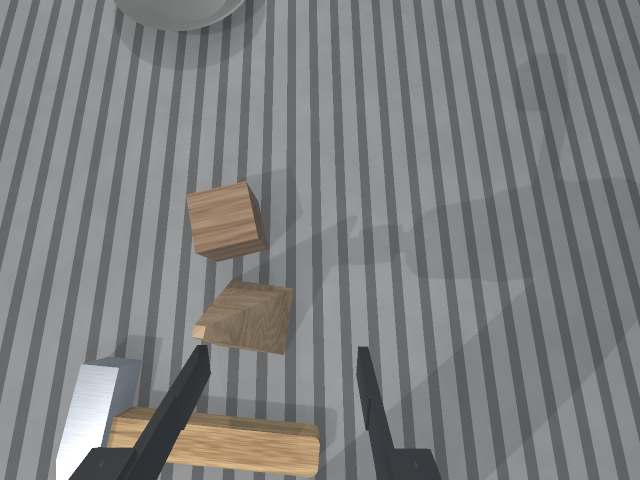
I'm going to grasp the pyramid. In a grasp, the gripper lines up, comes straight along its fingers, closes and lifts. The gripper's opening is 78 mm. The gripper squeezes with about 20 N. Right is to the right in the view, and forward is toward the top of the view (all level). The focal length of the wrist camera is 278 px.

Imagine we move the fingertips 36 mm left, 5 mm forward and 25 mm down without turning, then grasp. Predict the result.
It's held firmly, and lifts cleanly.
